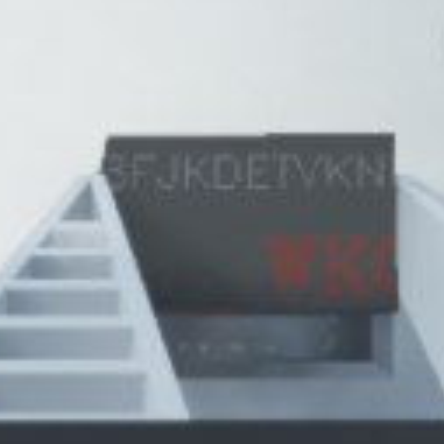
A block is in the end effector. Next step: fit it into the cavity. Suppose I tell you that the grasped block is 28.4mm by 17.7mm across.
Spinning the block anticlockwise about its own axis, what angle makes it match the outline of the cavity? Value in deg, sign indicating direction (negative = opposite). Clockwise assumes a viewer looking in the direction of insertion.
0
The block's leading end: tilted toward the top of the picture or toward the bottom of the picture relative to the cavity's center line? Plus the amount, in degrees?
Down, 2°
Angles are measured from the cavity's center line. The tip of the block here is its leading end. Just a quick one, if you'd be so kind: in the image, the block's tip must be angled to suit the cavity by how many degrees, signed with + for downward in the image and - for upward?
-2°
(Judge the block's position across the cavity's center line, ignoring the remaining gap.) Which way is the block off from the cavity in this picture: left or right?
left
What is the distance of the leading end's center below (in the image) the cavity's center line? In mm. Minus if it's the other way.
-4.2
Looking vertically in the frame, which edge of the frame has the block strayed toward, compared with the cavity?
The top edge
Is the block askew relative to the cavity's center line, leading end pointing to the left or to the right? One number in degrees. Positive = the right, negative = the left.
3
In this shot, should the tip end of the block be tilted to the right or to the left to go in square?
It should be tilted to the left.
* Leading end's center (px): [227, 238]
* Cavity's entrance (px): [242, 275]
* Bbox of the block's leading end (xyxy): [101, 159, 355, 316]
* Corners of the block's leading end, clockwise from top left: [101, 161], [353, 159], [355, 316], [102, 316]
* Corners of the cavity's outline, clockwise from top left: [109, 190], [374, 189], [376, 362], [110, 362]
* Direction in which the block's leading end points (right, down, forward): [0.06, 0.07, 1.00]
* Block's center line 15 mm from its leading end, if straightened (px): [250, 232]
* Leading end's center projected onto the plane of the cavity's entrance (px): [223, 239]
